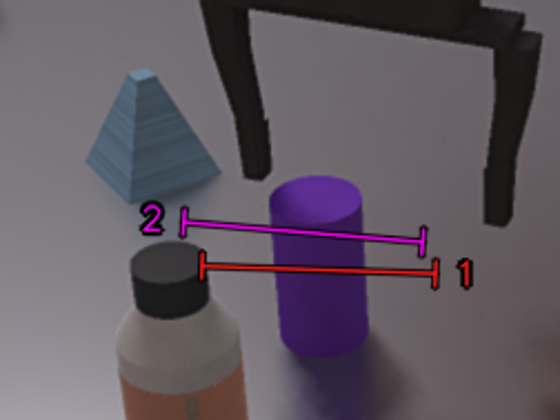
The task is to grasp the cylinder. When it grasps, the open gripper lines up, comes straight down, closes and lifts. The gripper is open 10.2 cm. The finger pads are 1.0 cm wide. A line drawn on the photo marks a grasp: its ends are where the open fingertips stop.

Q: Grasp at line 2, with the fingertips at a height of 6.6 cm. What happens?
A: It slips out as the fingers close.
